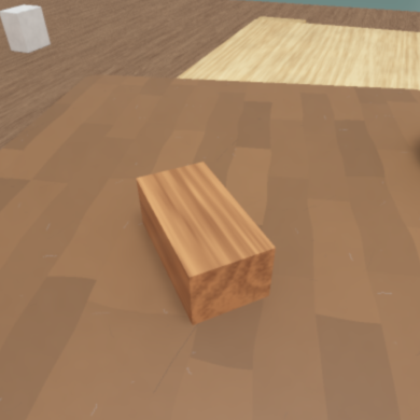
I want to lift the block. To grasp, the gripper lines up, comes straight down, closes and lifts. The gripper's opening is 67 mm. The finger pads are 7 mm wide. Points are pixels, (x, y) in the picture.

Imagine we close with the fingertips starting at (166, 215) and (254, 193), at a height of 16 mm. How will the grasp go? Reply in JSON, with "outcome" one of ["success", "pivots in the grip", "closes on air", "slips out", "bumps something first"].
{"outcome": "bumps something first"}
